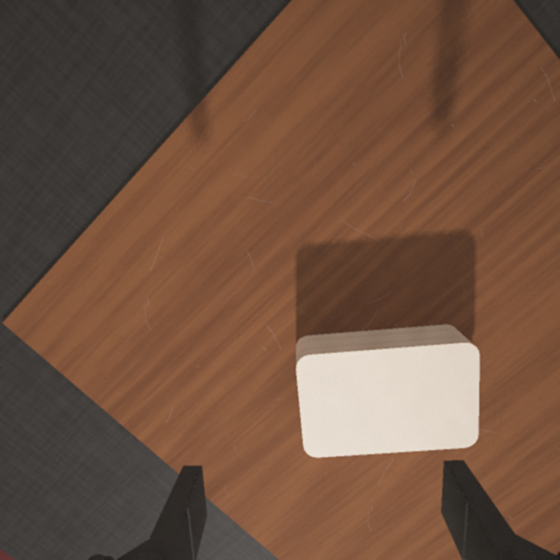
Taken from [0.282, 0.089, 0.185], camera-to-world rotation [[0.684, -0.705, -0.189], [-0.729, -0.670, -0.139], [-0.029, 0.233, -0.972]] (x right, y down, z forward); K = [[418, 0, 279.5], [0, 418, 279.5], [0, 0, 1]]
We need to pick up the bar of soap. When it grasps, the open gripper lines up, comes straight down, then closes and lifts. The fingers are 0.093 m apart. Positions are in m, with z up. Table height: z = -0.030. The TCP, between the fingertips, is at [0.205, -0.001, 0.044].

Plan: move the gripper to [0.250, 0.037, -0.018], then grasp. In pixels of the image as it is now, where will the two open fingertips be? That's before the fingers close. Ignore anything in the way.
[230, 304] and [415, 297]

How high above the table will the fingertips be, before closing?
0.012 m

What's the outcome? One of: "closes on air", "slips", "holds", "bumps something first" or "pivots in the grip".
closes on air

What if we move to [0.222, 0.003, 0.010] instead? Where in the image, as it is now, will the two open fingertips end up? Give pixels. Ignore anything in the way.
[238, 410] and [439, 405]

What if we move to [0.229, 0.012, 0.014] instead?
[232, 392] and [440, 386]

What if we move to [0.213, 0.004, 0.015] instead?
[221, 428] and [425, 424]

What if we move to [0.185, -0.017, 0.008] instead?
[217, 482] and [408, 478]

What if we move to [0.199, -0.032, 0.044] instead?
[253, 543] and [483, 541]

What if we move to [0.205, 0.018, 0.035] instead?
[173, 446] and [401, 441]

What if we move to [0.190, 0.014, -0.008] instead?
[185, 417] and [365, 412]
